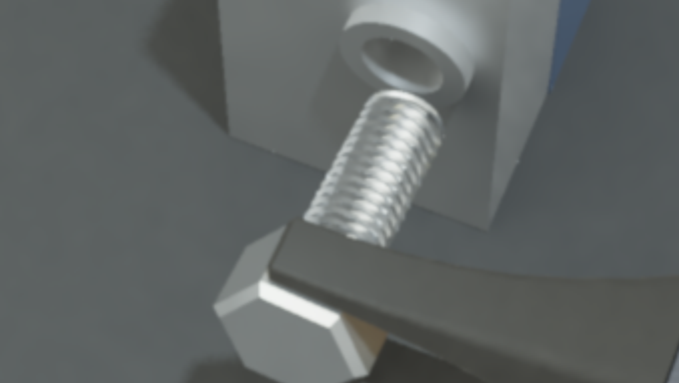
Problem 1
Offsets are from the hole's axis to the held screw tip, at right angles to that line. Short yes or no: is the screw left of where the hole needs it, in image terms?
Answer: No
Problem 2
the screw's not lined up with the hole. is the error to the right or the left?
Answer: to the right
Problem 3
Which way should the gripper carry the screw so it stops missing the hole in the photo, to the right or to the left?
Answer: It should carry it to the left.
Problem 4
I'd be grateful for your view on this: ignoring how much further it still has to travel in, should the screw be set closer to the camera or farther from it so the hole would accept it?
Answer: farther
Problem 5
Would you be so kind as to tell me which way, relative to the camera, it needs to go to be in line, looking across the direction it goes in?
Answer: Away from the camera
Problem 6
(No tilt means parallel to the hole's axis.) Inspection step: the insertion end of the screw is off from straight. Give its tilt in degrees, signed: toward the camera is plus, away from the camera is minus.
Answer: -10°
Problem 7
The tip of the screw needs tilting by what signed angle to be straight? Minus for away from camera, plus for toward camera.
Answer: +10°
